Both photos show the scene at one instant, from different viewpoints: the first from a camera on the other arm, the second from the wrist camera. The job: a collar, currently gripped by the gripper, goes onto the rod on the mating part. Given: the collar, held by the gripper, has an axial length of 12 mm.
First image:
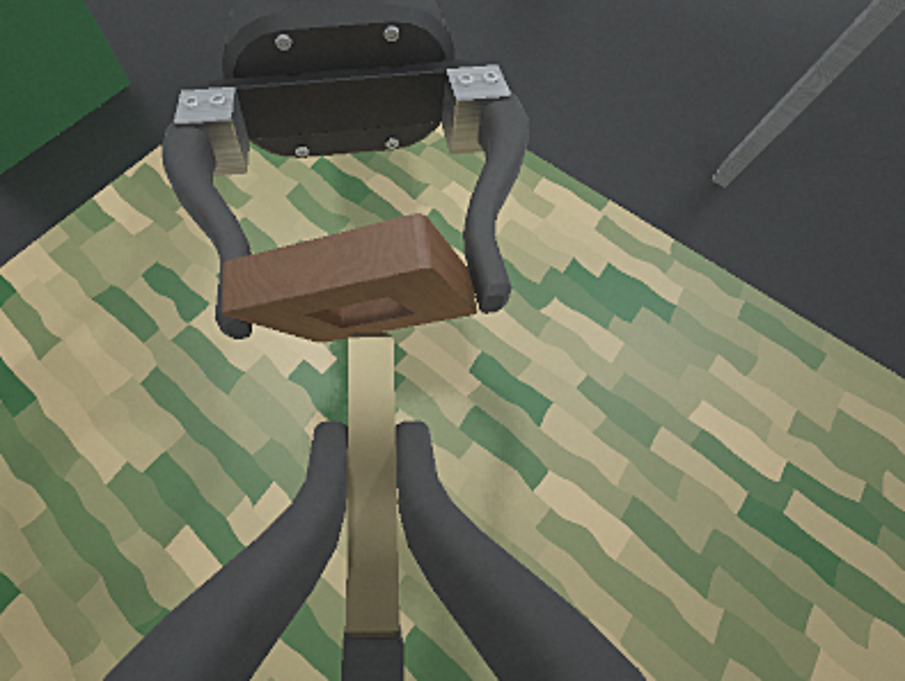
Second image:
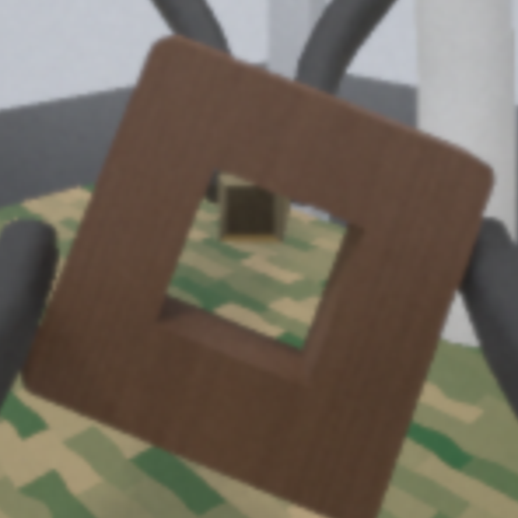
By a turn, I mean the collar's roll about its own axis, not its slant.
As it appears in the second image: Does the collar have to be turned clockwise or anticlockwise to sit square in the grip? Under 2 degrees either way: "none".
anticlockwise

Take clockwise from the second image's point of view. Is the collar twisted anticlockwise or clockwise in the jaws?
clockwise
